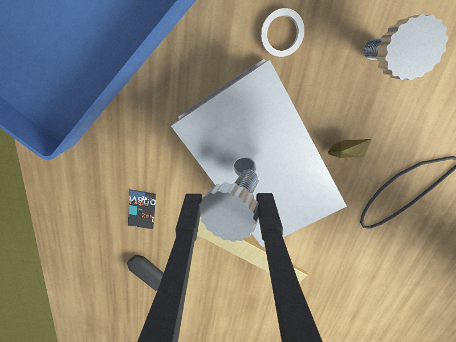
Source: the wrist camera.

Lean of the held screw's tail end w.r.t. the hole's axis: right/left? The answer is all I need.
Left
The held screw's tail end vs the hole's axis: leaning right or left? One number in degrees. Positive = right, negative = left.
-20
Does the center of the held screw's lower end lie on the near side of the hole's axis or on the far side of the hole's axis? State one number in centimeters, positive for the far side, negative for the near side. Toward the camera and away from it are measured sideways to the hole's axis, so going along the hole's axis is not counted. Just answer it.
0.27
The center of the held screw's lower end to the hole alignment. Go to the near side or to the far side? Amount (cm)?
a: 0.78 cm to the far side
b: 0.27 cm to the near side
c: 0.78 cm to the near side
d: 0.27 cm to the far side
b
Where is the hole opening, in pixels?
[244, 168]
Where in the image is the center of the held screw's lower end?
[249, 177]
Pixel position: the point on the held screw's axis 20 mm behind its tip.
[239, 194]
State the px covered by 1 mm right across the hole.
1.6
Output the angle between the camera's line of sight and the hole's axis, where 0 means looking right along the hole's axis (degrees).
25
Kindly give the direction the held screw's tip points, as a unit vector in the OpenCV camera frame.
[0.34, -0.44, 0.83]
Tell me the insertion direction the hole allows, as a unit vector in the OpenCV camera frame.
[0.00, -0.43, 0.90]
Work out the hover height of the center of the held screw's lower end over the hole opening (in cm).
0.92
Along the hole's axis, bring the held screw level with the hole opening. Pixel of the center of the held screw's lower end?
[248, 171]
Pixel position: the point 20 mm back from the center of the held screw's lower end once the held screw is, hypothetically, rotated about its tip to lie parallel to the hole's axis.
[252, 194]
